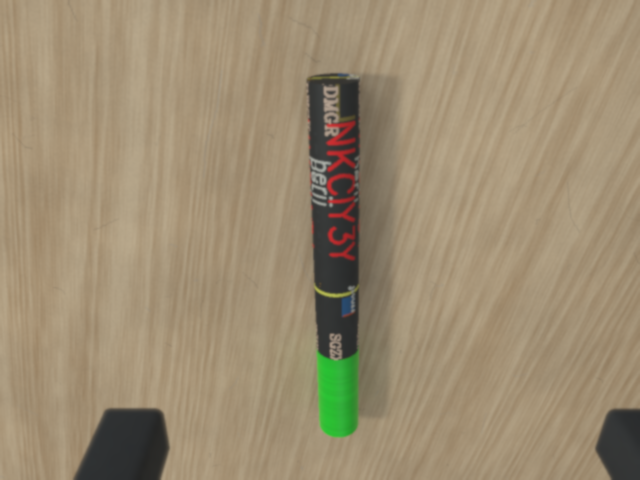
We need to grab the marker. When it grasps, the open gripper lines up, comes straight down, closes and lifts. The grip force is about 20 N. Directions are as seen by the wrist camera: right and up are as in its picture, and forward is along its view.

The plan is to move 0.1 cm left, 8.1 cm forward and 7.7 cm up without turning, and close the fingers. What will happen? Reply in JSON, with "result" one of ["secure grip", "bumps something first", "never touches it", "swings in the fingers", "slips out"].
{"result": "secure grip"}

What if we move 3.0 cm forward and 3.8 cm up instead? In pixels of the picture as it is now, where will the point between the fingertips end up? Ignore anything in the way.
(367, 194)
